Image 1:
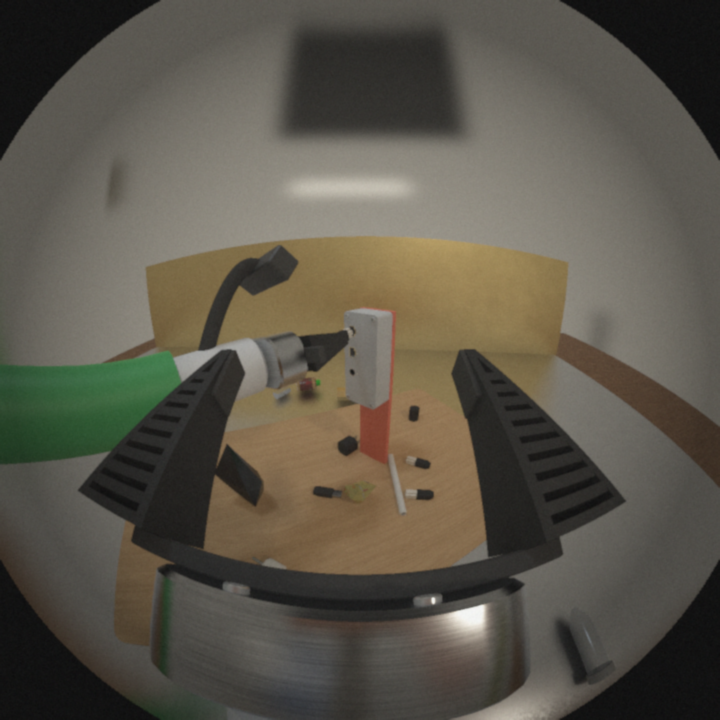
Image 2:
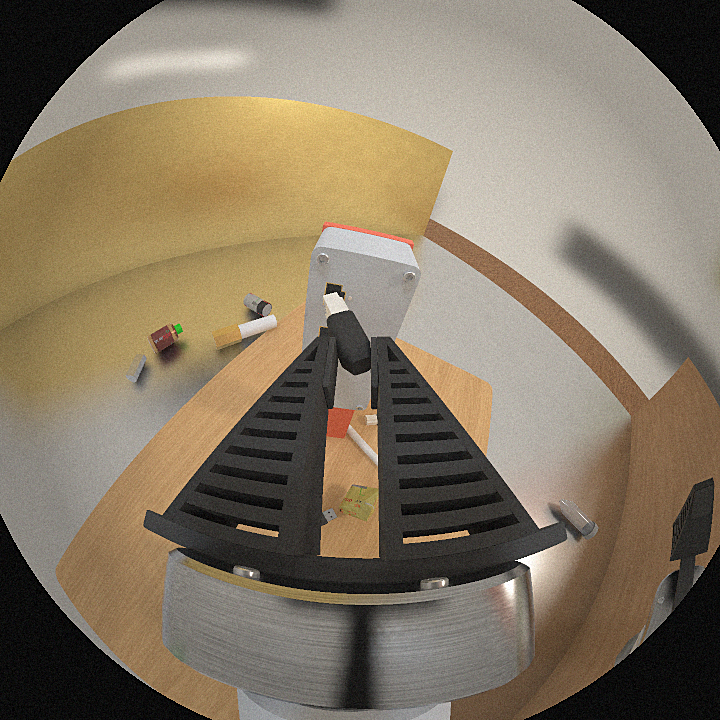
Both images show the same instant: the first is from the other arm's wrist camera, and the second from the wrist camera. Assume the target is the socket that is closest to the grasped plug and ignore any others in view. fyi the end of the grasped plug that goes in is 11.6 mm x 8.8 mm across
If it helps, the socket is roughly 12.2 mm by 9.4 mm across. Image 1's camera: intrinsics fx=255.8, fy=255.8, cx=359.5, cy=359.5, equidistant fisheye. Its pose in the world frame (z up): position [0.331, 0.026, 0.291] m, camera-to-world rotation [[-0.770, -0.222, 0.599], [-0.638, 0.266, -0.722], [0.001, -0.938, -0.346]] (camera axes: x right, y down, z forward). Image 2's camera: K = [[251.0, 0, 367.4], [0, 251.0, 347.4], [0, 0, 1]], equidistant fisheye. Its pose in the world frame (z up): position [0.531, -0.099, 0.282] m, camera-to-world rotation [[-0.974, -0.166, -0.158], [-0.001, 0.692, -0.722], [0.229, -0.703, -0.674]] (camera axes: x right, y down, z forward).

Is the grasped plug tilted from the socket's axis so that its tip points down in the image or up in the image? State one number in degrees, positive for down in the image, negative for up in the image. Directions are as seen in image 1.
-8

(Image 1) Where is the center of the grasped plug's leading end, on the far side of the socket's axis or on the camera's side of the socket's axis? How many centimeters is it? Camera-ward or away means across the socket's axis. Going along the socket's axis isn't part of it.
far side, 0.03 cm

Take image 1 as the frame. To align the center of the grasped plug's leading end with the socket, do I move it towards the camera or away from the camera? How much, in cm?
towards, 0.03 cm

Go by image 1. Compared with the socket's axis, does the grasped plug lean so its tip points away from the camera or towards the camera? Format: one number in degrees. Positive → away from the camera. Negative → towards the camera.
22

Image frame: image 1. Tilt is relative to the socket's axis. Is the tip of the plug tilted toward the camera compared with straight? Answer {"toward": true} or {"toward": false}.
{"toward": false}

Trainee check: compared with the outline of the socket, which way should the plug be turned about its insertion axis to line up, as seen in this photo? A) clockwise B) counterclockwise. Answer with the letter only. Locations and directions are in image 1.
A

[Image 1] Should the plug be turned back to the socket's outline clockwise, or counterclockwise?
clockwise

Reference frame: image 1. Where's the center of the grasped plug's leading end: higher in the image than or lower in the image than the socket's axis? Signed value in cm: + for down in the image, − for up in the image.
0.07

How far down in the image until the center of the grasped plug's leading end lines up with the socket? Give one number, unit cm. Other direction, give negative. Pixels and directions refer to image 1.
-0.07
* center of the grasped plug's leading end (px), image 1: (348, 332)
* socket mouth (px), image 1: (351, 331)
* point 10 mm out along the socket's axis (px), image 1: (346, 332)
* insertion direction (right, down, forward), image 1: [0.64, -0.27, 0.72]
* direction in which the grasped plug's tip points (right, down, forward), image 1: [0.29, -0.33, 0.90]
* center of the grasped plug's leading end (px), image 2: (330, 303)
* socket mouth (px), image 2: (332, 295)
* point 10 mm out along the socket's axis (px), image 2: (330, 306)
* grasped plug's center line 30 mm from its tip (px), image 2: (352, 348)
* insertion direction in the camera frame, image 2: [0.00, -0.69, 0.72]
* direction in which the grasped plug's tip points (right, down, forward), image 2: [-0.38, -0.70, 0.61]
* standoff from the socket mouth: 0.63 cm
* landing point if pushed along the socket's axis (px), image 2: (332, 296)
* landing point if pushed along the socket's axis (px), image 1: (351, 331)
